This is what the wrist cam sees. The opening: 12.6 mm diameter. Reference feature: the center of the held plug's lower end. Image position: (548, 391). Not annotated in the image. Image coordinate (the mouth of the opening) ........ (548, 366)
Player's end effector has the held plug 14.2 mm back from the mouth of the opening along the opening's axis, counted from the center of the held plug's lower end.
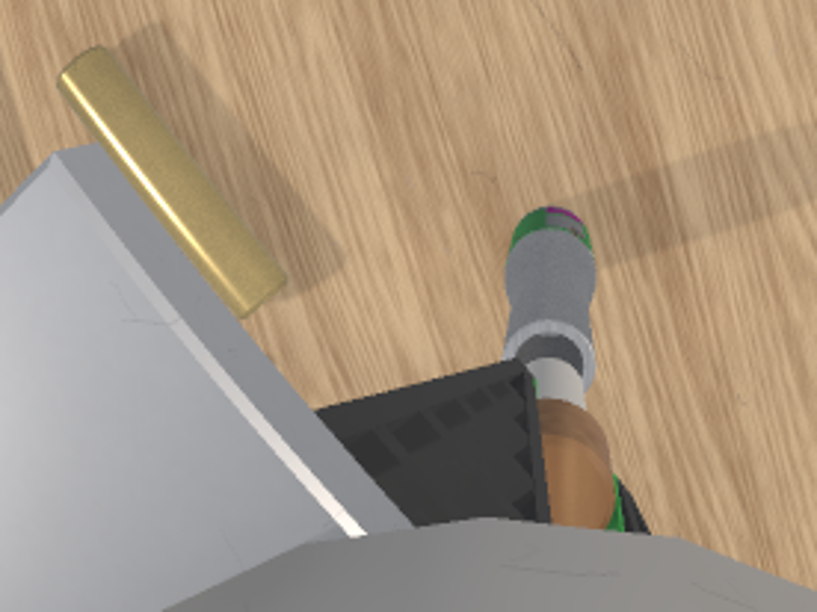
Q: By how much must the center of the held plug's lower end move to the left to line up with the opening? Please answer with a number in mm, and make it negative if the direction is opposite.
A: 0.0
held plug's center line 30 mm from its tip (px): (546, 461)
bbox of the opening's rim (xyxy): [513, 332, 583, 399]
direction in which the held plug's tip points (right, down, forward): [-0.01, -0.19, 0.98]
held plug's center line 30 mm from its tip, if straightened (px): (546, 461)
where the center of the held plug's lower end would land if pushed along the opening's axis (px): (548, 366)
